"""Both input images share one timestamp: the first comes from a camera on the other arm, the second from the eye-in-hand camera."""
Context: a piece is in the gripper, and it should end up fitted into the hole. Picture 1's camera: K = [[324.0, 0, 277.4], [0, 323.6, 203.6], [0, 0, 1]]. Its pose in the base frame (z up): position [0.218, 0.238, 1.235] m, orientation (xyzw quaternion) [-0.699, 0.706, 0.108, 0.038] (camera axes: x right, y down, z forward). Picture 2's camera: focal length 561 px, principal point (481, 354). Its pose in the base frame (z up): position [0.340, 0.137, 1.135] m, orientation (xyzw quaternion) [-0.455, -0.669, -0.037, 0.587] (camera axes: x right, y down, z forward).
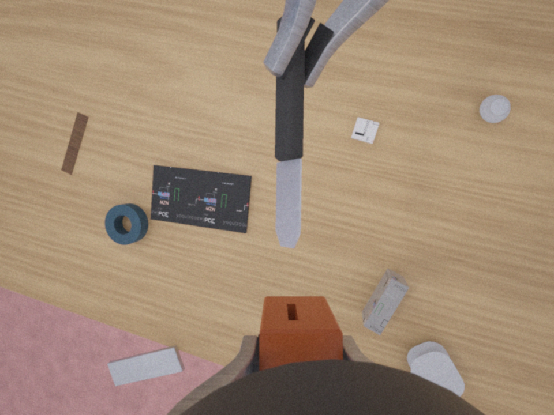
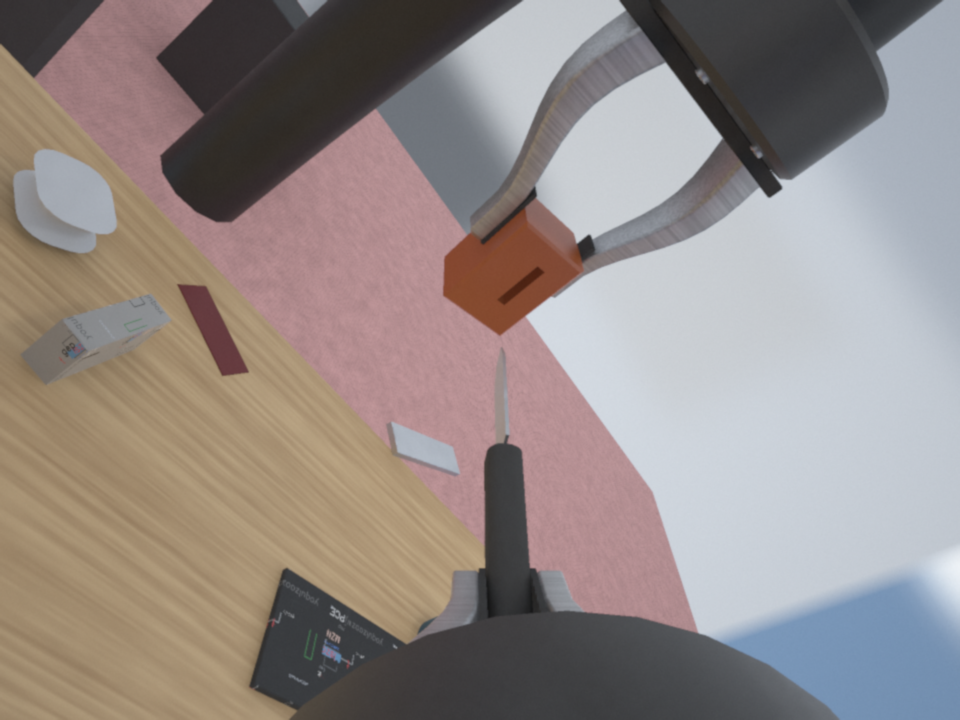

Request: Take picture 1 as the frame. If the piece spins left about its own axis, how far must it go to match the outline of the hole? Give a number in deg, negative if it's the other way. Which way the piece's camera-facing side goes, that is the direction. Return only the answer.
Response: +36.1
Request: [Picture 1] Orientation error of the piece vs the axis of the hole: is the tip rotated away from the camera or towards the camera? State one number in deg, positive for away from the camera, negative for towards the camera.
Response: -1.1
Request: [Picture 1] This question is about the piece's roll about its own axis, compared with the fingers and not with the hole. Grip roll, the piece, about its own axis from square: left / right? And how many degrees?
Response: 6.9° left
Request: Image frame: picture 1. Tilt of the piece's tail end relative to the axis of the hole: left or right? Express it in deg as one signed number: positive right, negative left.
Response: +0.9
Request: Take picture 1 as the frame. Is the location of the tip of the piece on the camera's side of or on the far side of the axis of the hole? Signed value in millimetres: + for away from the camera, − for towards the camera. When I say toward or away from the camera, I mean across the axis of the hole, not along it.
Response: +16
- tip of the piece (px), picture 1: (287, 247)
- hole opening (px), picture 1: (292, 311)
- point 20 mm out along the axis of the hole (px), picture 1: (292, 268)
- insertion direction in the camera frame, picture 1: [0.00, 1.00, 0.01]
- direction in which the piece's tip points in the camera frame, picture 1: [-0.02, 1.00, -0.01]
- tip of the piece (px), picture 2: (499, 357)
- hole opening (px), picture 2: (520, 286)
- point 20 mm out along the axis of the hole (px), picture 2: (524, 318)
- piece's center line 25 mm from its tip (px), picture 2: (501, 407)
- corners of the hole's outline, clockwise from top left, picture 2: (496, 299), (537, 266), (544, 272), (504, 305)
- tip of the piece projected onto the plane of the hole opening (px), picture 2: (495, 311)
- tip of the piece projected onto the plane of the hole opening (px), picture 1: (287, 301)
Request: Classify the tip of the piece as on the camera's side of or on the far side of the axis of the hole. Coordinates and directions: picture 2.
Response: far side
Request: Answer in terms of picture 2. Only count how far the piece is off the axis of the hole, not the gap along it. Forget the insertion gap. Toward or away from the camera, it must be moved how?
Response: Toward the camera
